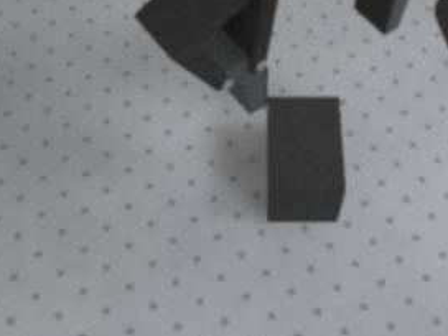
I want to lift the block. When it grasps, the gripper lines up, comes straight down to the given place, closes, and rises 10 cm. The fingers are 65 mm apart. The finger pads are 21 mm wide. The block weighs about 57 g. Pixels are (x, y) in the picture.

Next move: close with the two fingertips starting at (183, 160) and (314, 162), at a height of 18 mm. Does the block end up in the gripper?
No.
